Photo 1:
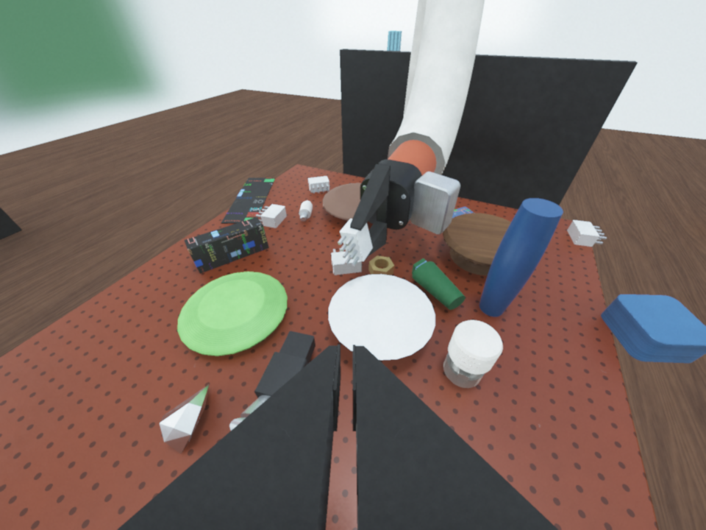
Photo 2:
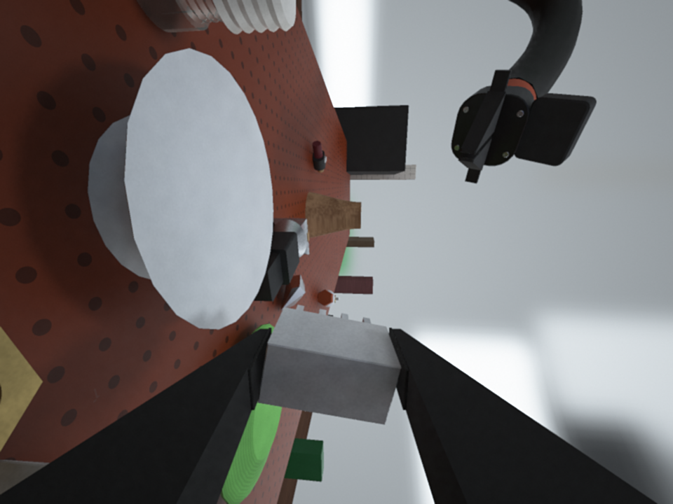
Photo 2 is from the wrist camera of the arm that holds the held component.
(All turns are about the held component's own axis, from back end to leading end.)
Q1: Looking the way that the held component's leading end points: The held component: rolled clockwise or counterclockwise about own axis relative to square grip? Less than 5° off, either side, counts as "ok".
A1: Clockwise

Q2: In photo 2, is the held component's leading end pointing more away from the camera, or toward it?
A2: Away

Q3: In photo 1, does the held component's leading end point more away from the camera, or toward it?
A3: Toward
